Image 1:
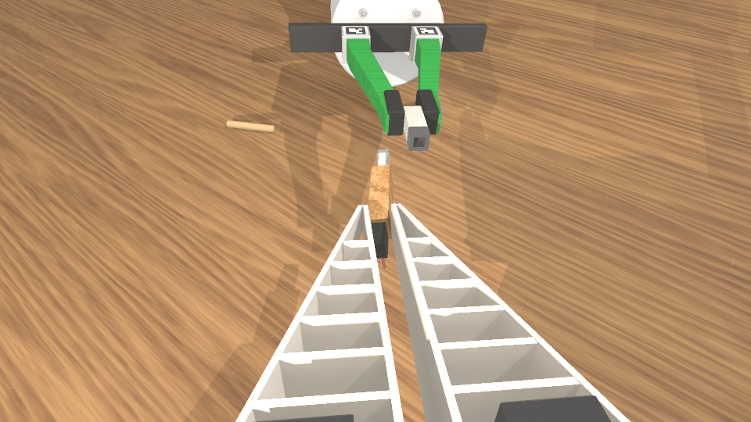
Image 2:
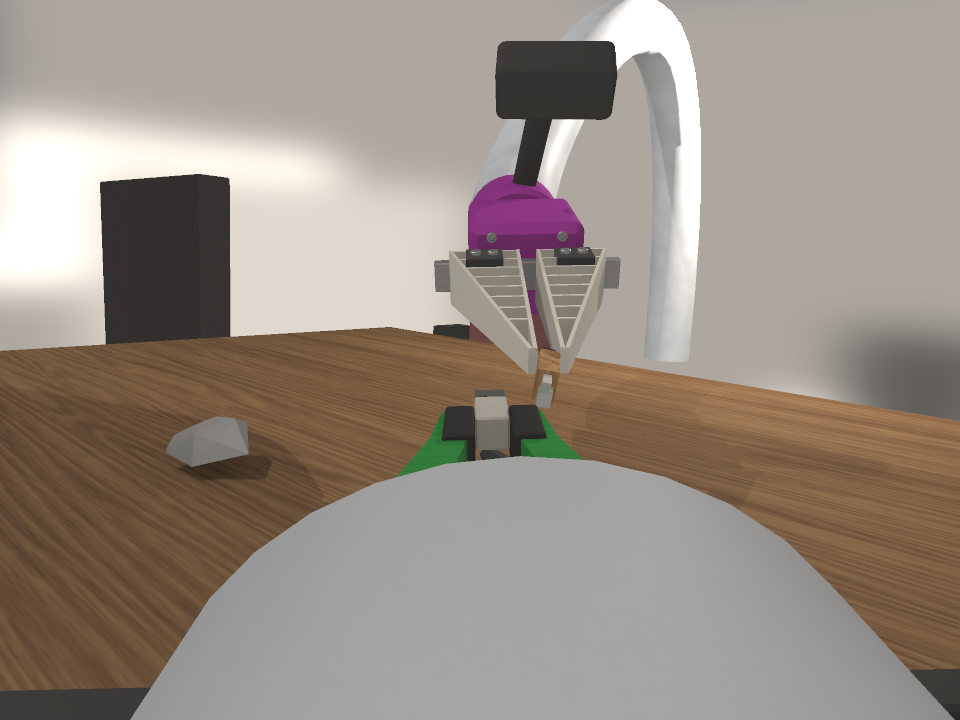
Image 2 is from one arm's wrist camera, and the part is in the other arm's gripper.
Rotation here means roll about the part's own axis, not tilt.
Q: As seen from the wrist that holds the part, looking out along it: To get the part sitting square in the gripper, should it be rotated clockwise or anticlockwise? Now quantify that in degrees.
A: Clockwise, 11.5 degrees
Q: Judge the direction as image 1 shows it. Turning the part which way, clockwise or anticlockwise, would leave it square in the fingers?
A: Clockwise
